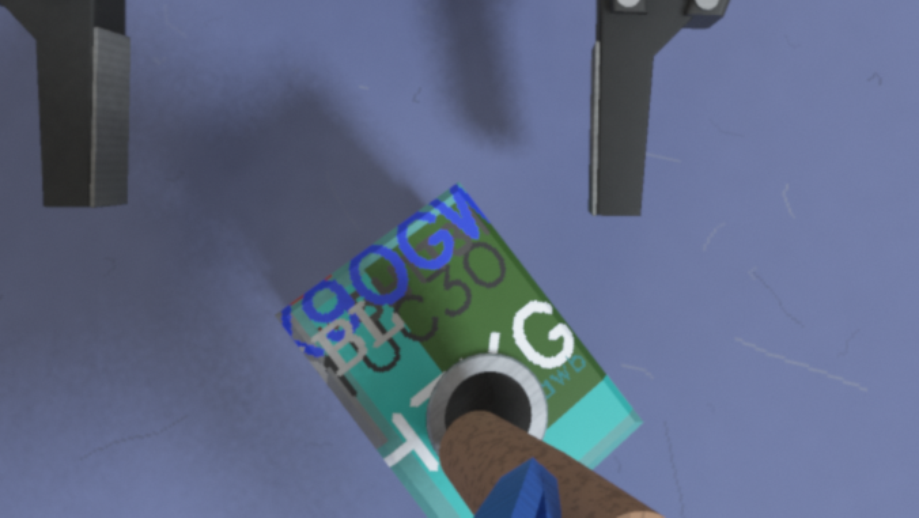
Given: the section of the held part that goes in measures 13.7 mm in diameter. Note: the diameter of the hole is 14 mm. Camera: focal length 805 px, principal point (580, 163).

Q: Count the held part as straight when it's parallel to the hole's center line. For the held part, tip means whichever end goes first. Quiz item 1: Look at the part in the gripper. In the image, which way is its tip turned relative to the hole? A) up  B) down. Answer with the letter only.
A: A

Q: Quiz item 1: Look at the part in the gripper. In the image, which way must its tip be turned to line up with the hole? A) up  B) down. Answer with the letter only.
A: B

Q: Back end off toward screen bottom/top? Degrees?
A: Toward screen bottom, 10°

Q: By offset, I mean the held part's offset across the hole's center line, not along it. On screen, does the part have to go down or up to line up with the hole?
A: Up

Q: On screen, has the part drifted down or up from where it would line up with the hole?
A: Down

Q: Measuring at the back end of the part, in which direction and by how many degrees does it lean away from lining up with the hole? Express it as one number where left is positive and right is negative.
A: -14°

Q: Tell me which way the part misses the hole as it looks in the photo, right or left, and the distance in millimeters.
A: Left, 3.0 millimeters
